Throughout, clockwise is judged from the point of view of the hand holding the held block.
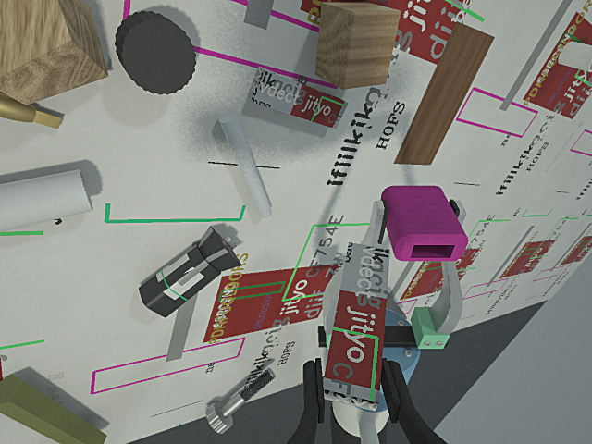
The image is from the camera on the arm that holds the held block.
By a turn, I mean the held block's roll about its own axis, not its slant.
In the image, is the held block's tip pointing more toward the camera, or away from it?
Away
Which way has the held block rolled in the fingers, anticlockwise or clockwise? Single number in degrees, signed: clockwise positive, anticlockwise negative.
-0.6
